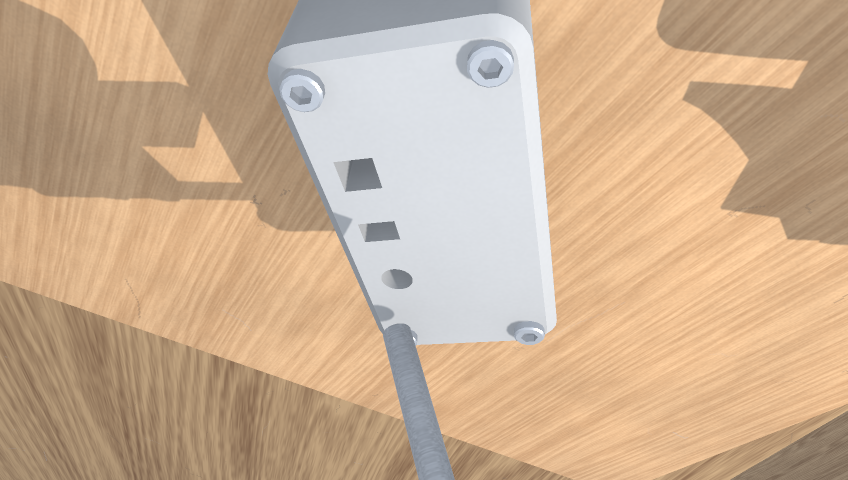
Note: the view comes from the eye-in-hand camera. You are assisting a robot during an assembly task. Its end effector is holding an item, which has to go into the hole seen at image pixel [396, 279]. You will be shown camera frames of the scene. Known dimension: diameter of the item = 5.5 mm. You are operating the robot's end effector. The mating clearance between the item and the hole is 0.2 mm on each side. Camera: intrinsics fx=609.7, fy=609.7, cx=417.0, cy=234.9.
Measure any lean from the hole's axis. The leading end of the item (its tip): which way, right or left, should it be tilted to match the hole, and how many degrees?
Right, 18°

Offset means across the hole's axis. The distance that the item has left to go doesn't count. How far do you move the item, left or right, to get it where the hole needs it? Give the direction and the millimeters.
1.3 mm left

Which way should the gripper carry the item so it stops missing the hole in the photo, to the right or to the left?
It should carry it to the left.

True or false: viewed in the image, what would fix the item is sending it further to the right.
False

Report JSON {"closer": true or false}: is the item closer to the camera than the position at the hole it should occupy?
{"closer": false}

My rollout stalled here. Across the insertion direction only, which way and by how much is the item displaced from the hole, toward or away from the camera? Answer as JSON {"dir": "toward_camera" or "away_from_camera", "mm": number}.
{"dir": "away_from_camera", "mm": 10.7}

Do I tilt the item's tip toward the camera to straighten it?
Yes.

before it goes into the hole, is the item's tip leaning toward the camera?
no
